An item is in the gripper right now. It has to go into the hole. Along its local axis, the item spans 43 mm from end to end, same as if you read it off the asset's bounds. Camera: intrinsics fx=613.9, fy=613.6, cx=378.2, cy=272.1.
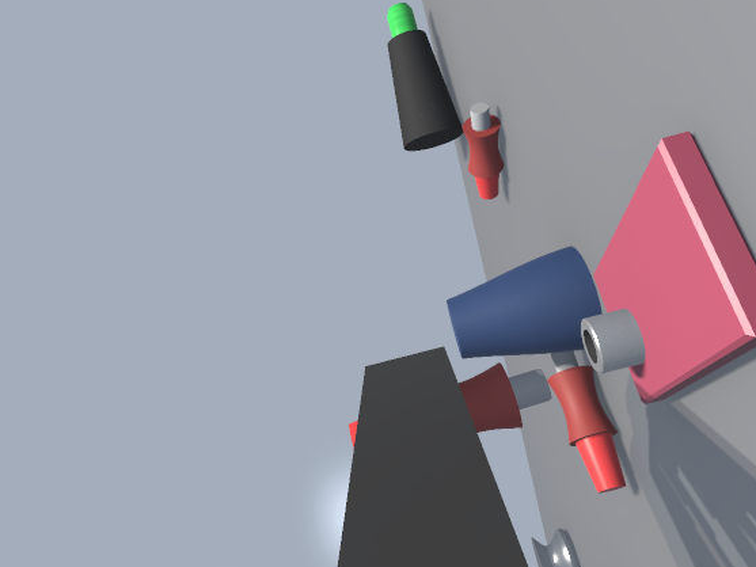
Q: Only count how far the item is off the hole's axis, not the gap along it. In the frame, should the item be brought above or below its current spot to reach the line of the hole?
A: Above
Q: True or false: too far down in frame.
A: True
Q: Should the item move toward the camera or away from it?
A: toward
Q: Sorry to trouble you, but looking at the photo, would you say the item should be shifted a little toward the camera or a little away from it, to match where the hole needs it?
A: toward
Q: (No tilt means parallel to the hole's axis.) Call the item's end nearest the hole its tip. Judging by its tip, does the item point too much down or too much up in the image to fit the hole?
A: up
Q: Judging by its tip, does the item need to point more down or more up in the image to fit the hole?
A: down
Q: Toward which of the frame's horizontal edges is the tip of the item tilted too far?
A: Toward the top edge
